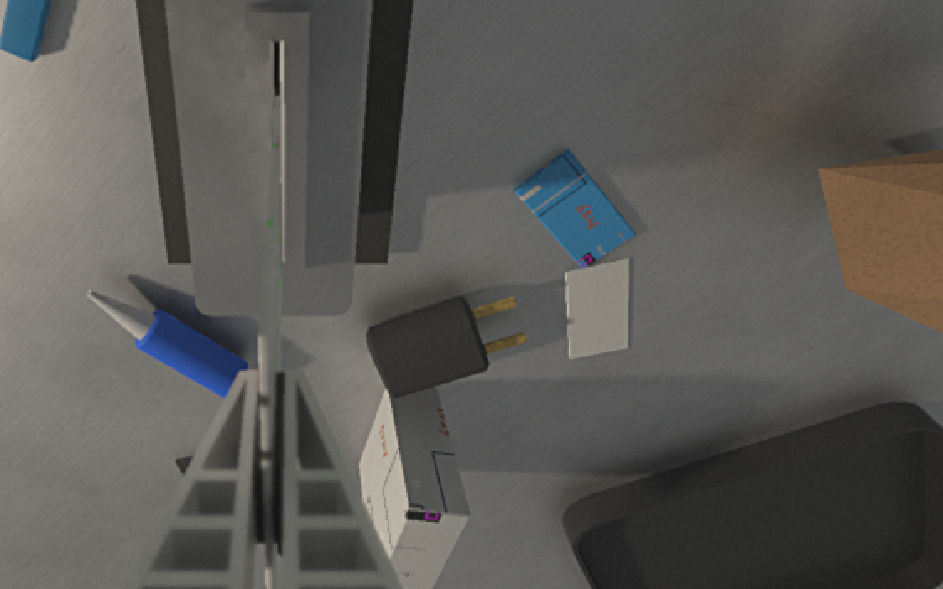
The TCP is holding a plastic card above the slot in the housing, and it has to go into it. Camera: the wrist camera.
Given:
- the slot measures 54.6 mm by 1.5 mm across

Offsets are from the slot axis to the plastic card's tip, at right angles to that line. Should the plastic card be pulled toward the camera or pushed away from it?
pulled
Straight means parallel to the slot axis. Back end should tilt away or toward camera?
away
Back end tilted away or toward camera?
toward
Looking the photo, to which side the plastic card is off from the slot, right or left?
Right
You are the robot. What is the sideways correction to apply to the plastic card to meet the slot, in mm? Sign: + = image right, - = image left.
-1 mm
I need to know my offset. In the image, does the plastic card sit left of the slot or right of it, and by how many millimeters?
Right of it, 1 mm
